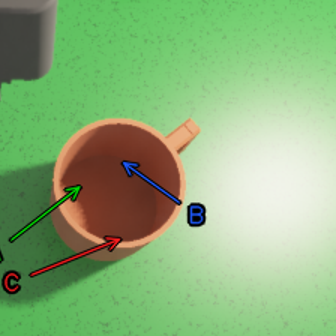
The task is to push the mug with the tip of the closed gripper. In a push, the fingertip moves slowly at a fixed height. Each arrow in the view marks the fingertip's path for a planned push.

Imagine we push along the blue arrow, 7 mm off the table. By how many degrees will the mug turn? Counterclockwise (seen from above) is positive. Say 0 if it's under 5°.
31
